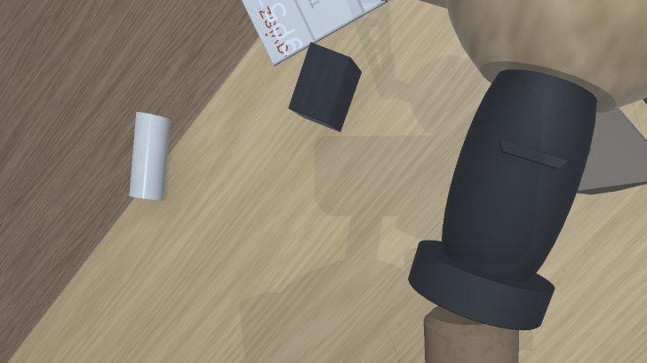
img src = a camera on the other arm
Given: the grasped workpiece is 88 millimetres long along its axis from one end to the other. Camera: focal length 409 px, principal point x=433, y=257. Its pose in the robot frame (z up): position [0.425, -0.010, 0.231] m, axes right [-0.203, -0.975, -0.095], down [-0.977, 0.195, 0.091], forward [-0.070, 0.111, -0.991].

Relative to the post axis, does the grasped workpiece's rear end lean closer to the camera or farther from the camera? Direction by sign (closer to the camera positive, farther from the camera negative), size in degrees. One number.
0
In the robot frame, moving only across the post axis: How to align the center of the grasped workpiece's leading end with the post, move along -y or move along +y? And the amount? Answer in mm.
+y, 1 mm
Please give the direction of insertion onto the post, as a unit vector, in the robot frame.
[-0.98, 0.18, -0.09]
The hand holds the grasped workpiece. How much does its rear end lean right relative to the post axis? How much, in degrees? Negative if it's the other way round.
19
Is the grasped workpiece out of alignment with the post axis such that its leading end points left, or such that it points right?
left
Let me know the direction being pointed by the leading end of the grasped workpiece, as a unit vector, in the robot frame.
[-0.87, 0.49, -0.08]
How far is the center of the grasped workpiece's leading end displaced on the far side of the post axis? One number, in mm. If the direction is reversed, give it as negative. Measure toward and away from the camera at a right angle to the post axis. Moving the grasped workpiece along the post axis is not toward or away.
-7
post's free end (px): x=470, y=311
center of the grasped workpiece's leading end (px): x=474, y=298
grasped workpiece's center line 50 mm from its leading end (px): x=546, y=89
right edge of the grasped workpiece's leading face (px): x=540, y=319
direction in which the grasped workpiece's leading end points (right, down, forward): [-0.29, 0.93, 0.20]
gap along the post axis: 6 mm
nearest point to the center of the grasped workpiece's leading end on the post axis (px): x=470, y=290
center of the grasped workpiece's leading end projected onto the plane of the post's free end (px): x=474, y=320
